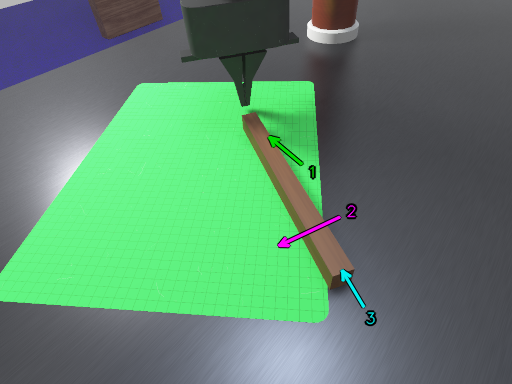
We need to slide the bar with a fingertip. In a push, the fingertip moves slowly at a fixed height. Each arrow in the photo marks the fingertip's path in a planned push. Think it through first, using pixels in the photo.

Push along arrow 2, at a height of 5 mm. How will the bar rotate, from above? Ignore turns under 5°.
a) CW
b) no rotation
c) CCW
Center of mass: [284, 180]
Path: [339, 217] to [279, 245]
Looking along the push, its line passes 60 mm left of the center of mass.
Pushing on the left turns it clockwise.
Answer: a
